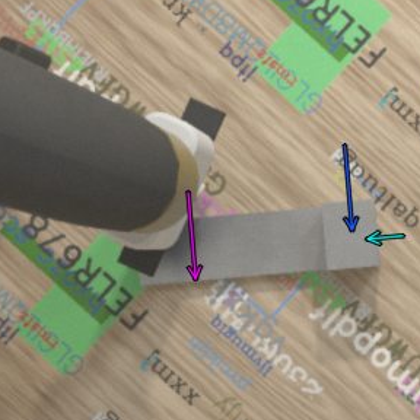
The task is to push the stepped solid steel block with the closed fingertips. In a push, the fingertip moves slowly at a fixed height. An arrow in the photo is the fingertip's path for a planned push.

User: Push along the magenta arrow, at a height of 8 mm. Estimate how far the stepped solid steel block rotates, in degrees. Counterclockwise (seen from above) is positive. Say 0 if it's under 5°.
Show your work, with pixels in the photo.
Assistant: The push goes from (188, 192) to (195, 278).
In the photo, it goes mostly down.
The center of mass is at (297, 240).
The push's line passes left of the center of mass.
Pushing down, left of the center of mass, turns it counterclockwise.
Answer: 26
